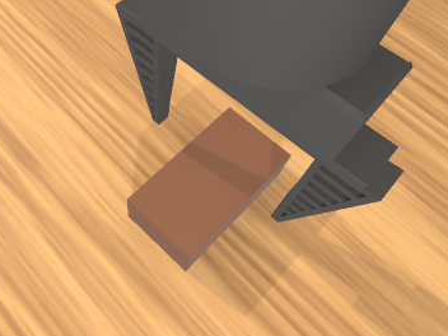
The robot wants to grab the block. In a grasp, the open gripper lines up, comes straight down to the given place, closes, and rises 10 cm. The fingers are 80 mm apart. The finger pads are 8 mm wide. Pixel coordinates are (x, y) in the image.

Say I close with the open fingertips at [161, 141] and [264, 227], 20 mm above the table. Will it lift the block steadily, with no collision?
Yes
